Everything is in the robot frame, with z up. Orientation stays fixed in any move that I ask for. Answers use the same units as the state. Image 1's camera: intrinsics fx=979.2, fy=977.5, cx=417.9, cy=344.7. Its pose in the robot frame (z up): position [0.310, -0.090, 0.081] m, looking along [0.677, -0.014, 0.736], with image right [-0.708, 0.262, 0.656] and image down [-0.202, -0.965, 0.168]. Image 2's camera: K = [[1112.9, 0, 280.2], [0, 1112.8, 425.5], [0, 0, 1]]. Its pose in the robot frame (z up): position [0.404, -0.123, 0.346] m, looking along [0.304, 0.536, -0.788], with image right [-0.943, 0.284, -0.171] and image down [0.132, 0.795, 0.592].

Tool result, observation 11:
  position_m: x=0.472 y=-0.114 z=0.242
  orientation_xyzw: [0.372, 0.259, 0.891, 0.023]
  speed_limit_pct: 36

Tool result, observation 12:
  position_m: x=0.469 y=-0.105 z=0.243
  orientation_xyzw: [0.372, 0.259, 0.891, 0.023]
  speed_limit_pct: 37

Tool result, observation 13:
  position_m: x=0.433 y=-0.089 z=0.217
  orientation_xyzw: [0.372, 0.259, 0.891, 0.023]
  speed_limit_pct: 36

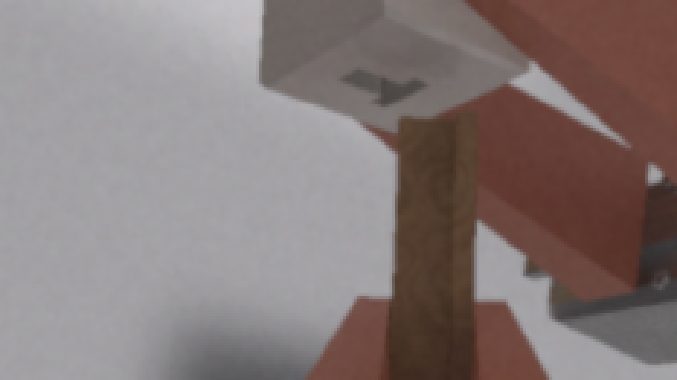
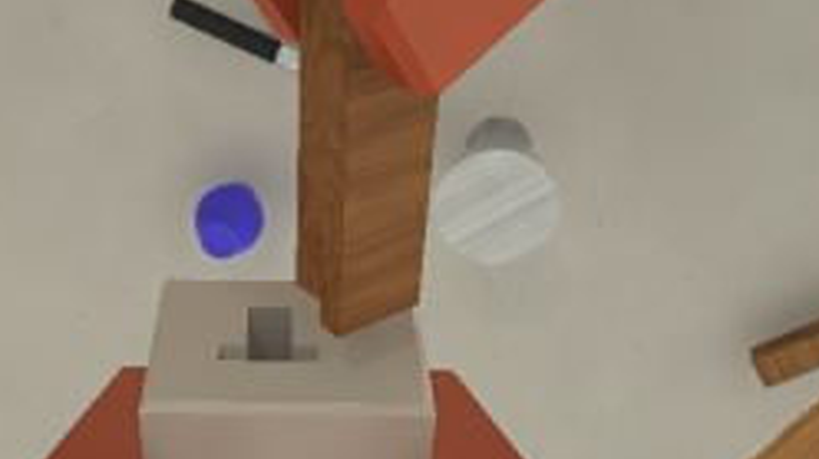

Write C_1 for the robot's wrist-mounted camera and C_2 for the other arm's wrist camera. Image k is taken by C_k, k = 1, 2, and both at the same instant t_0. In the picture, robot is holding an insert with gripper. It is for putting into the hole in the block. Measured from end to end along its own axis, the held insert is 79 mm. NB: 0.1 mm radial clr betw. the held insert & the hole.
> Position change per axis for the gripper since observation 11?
x=-0.039 y=0.025 z=-0.025

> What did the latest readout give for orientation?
[0.372, 0.259, 0.891, 0.023]
